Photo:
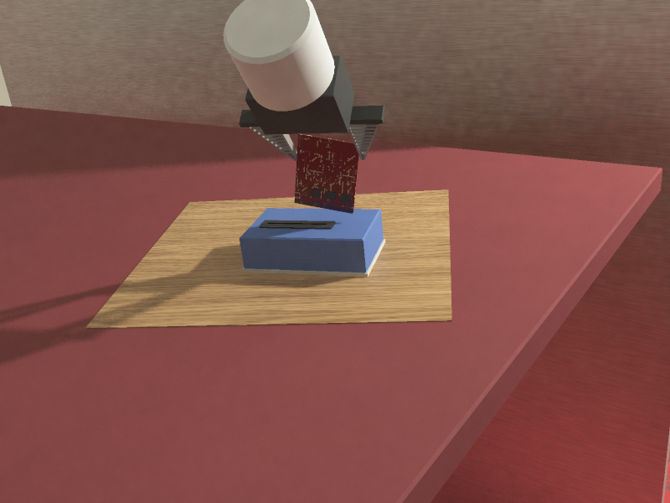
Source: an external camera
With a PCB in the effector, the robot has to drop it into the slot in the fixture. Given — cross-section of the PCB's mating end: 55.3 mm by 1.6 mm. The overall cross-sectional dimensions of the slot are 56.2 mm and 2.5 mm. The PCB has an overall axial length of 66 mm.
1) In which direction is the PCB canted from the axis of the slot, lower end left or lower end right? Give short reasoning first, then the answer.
Lower end at [323, 208]
50 mm back along its center line: [327, 156]
If it were straight, that would be at [317, 155]
The difference has a component of 9.6 px right
At about 1.14 px/mm, that's 9.6 / 1.14 = 8.4 mm
Its back end leans asin(8.4 / 50) = 10° that way, so its lower end points left
Answer: left
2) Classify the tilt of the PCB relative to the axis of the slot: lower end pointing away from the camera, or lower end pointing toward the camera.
away
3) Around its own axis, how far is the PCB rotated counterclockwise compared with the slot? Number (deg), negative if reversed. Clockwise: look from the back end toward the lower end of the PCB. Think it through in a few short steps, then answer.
Across its lower end, its midline runs from [295, 202] to [352, 213]
Matched to the slot, that would run from [295, 202] to [352, 213]
So it's rolled about 0°
Answer: 0
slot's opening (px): [296, 223]
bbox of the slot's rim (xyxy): [267, 222, 327, 224]
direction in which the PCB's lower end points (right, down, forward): [-0.08, 0.88, 0.48]
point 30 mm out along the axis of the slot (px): [292, 192]
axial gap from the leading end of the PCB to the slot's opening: 10.5 mm
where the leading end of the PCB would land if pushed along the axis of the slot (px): [324, 218]
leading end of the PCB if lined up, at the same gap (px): [295, 212]
